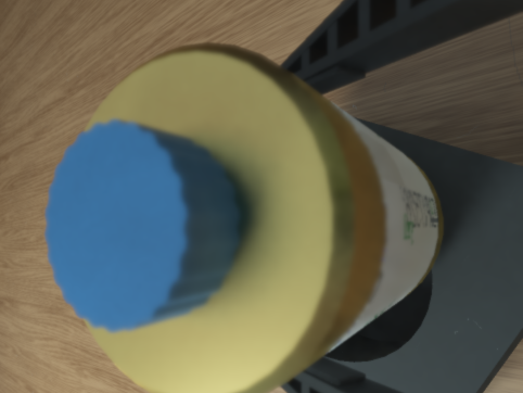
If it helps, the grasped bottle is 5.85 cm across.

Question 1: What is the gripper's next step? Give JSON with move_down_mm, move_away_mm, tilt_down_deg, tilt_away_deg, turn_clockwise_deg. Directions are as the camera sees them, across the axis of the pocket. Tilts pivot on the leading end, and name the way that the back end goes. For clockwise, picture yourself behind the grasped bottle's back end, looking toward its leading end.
{"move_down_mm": 16.4, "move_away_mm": 11.9, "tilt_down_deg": -1, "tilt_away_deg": 10, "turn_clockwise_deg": 0}

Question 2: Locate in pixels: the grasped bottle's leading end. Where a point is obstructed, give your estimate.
(342, 225)

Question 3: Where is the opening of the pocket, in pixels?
(333, 272)

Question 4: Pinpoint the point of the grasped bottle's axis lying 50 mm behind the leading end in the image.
(279, 225)

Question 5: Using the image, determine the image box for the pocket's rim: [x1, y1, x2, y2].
[262, 185, 432, 361]

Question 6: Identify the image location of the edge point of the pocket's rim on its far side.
(263, 277)

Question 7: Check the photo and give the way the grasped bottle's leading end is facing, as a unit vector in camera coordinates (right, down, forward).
[0.64, 0.00, 0.77]

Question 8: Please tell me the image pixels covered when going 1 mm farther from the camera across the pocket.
2.5

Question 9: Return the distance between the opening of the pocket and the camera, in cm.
16.4 cm

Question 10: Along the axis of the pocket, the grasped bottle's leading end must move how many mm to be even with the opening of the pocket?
10.9 mm

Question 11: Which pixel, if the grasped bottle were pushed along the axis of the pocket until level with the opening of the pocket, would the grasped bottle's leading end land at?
(357, 225)
